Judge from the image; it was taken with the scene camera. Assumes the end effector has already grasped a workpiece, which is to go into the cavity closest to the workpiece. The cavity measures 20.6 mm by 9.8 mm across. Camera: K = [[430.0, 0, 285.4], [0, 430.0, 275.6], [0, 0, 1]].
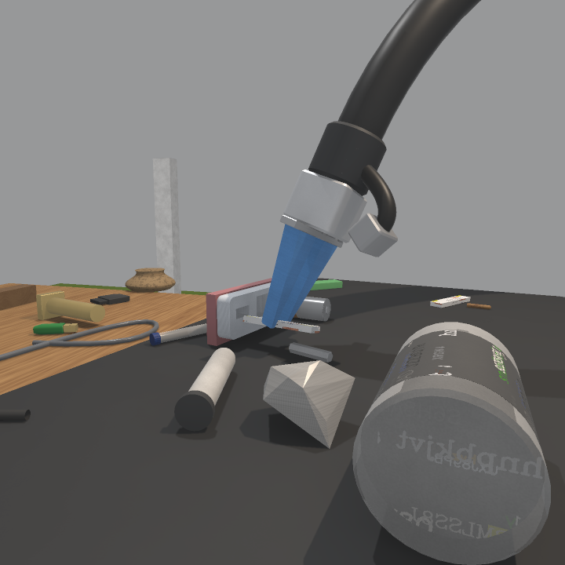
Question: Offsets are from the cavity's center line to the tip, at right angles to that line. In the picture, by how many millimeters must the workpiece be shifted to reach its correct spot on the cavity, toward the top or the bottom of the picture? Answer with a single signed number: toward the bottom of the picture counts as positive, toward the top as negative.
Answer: -6 mm

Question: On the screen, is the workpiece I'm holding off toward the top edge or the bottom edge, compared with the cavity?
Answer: bottom

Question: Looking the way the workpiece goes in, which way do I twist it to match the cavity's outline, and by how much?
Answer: Counterclockwise, 14°

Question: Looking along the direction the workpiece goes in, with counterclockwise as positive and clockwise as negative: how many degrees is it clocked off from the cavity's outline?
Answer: -14°

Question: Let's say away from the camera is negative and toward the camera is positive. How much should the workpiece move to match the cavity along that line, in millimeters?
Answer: +3 mm

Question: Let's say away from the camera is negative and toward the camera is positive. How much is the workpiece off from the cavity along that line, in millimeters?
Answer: -3 mm
